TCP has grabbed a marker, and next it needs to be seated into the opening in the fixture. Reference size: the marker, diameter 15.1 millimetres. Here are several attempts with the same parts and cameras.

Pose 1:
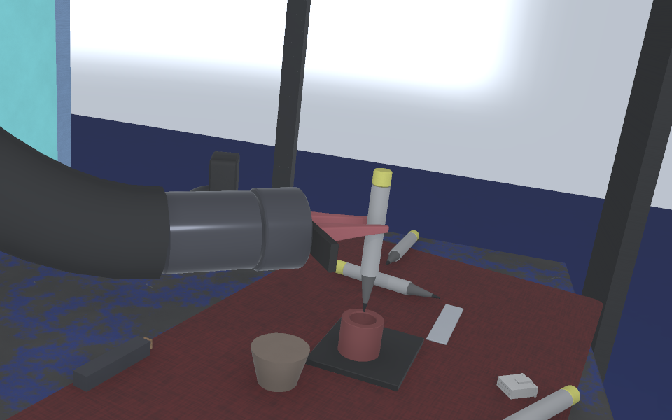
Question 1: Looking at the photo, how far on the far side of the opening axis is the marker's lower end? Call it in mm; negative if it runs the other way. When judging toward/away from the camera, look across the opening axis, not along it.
0.0
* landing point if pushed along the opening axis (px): [363, 318]
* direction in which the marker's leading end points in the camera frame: [-0.11, 0.95, 0.30]
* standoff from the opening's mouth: 6.1 mm

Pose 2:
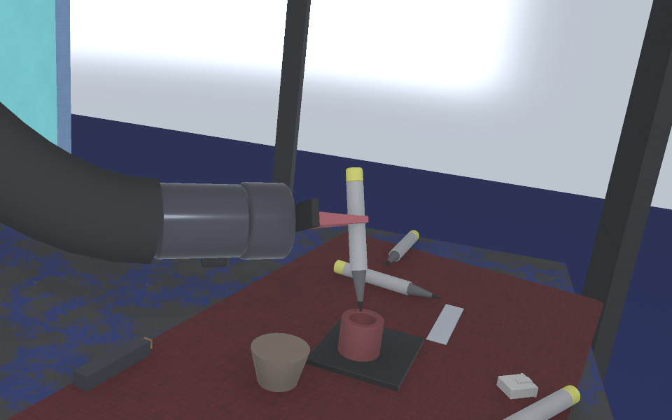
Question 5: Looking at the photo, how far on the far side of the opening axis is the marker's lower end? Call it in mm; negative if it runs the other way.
5.3
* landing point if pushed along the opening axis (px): [360, 314]
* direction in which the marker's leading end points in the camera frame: [0.04, 0.99, -0.11]
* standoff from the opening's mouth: 3.1 mm

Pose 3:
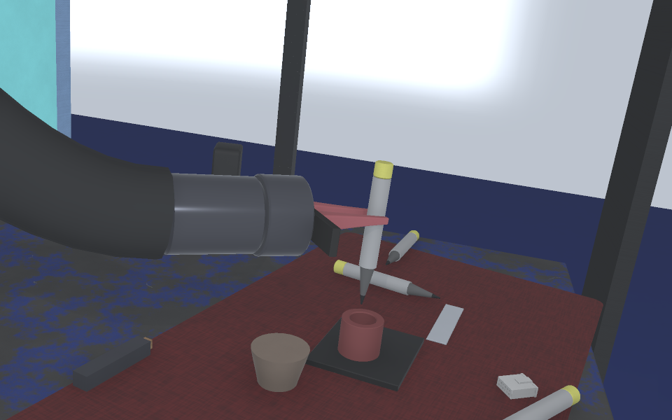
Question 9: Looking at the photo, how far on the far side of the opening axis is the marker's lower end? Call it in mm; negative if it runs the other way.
5.4
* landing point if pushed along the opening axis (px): [359, 314]
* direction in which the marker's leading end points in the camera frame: [-0.14, 0.96, 0.26]
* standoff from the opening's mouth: 10.2 mm

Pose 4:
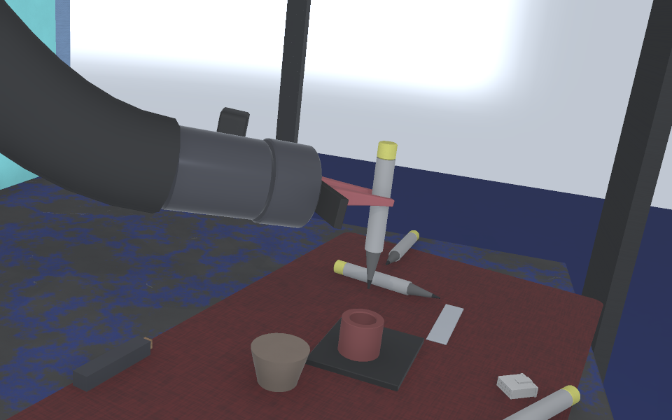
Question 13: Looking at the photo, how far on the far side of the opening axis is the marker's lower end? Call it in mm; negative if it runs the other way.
-2.5
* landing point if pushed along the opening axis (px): [364, 319]
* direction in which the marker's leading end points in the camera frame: [-0.11, 0.95, 0.29]
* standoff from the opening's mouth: 28.8 mm

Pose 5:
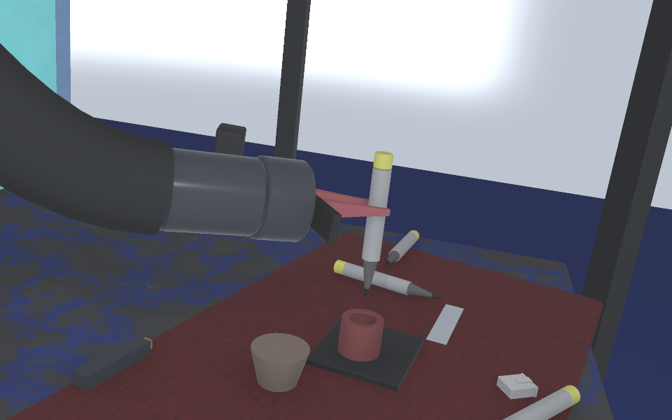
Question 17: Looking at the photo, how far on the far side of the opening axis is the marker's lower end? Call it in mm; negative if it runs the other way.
-0.1
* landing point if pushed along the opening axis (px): [362, 318]
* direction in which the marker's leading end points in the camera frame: [-0.11, 0.95, 0.28]
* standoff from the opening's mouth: 19.5 mm

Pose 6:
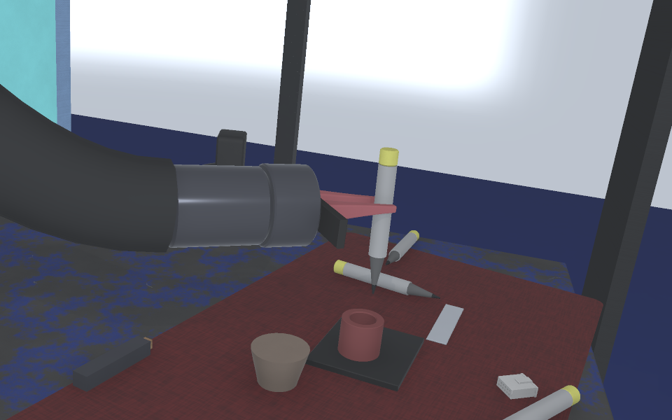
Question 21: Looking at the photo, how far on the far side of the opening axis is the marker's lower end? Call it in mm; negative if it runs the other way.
2.2
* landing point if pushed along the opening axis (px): [369, 317]
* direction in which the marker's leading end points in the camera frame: [-0.09, 0.95, 0.30]
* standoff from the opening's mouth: 23.0 mm

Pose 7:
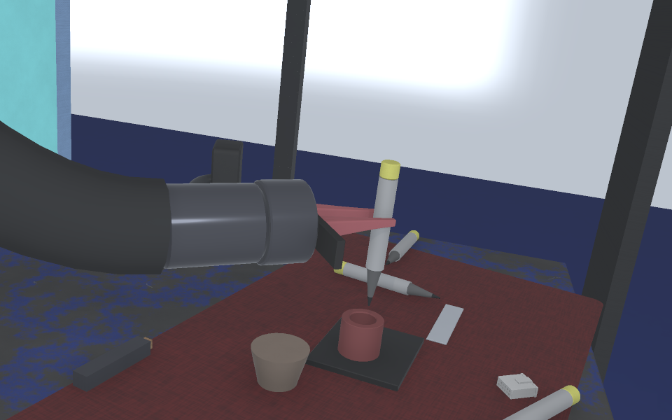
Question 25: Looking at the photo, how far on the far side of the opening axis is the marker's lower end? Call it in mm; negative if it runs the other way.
-8.1
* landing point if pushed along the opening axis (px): [366, 322]
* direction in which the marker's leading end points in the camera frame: [-0.12, 0.94, 0.33]
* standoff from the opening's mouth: 16.2 mm
